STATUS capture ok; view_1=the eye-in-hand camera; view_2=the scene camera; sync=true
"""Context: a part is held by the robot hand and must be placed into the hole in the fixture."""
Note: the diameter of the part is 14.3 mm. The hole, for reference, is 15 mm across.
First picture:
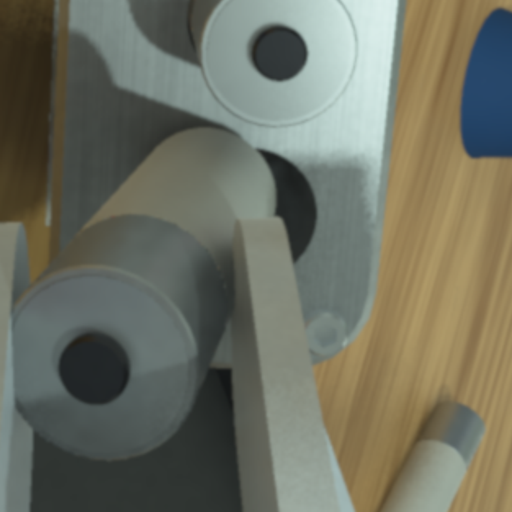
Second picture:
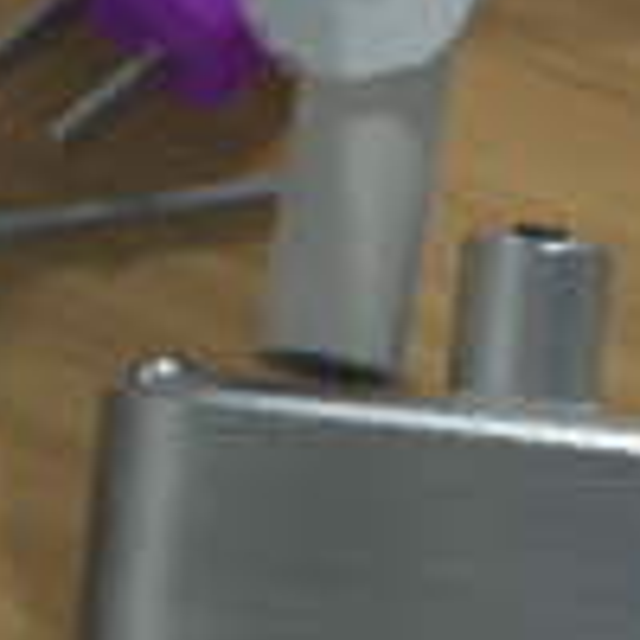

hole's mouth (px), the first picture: [245, 215]
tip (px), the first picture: [207, 194]
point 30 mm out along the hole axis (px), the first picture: [276, 330]
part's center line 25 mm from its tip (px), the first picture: [162, 263]
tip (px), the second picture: [327, 371]
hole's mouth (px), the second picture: [295, 391]
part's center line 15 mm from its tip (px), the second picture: [352, 216]
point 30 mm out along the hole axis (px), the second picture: [329, 65]
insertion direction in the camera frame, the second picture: [-0.11, 0.97, 0.20]
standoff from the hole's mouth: 1.9 mm
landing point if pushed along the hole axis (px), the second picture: [324, 392]
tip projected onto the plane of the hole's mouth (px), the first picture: [206, 189]
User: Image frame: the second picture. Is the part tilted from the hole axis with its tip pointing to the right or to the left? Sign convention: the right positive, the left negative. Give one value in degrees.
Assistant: -3
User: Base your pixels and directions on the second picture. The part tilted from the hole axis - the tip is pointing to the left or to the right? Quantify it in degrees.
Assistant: 3 degrees left
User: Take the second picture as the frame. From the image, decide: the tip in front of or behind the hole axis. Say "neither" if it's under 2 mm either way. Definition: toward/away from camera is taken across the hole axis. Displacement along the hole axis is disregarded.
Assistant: behind
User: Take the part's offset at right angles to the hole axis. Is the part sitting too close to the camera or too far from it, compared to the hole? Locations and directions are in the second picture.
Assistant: Too far
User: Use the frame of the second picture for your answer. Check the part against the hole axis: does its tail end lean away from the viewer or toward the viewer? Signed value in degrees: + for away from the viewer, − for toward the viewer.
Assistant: 12
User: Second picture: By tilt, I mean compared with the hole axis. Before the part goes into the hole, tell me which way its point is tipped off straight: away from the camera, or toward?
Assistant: Toward
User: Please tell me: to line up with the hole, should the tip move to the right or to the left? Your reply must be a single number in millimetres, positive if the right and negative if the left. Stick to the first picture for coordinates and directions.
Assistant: 3.4
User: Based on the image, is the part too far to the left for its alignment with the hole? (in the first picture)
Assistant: Yes
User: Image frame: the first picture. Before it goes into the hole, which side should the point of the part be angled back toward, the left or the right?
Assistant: It should be angled back toward the left.
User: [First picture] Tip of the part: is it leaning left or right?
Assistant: Right.
